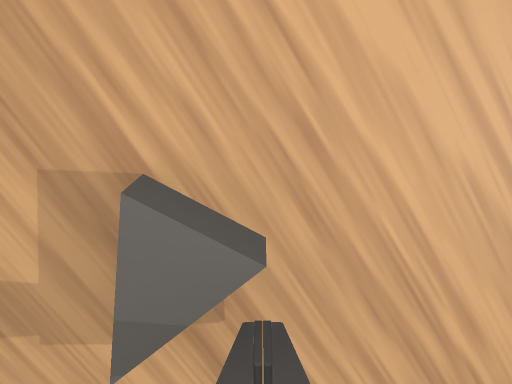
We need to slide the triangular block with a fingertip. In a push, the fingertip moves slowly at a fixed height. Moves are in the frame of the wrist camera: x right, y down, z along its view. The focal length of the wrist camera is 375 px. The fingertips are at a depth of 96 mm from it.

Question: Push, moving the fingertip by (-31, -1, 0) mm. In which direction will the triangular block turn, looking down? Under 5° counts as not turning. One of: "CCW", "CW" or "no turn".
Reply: CW
